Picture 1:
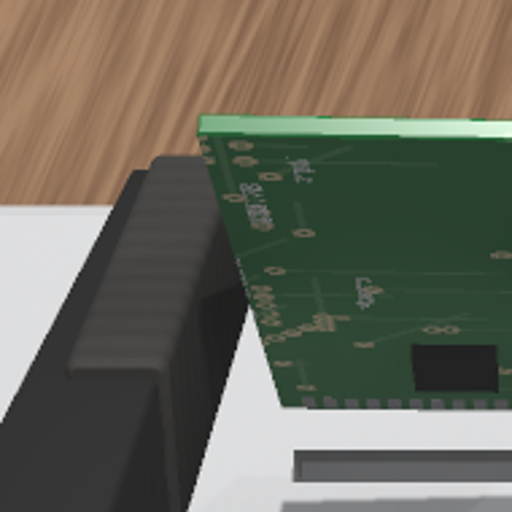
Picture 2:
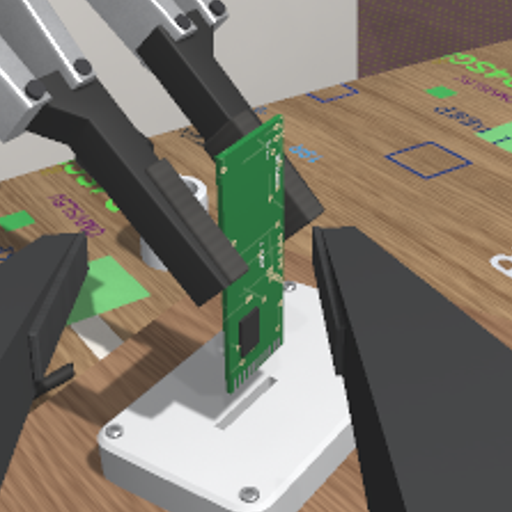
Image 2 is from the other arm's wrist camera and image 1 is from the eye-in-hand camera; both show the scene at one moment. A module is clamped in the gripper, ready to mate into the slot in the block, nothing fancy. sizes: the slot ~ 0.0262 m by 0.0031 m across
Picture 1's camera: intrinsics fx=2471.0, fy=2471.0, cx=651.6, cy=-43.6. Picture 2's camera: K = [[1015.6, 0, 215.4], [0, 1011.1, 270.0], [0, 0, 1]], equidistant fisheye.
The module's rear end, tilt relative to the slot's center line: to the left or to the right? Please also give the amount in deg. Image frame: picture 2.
1° right
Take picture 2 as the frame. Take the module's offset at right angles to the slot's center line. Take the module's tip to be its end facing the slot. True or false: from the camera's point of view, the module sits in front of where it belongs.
True
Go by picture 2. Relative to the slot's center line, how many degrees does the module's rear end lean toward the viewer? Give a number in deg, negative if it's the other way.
4
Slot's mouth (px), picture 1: (425, 465)
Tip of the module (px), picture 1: (413, 402)
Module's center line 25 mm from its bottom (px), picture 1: (402, 322)
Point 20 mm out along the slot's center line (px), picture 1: (406, 422)
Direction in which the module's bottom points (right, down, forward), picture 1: [-0.05, 0.44, 0.90]
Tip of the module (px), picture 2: (255, 367)
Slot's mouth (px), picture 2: (247, 402)
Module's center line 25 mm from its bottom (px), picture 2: (254, 292)
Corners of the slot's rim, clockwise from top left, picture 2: (214, 426), (269, 376), (278, 379), (223, 430)
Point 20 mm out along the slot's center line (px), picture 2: (244, 343)
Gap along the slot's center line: 13.4 mm
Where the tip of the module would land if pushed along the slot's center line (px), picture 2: (257, 406)
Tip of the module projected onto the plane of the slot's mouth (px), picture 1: (425, 432)
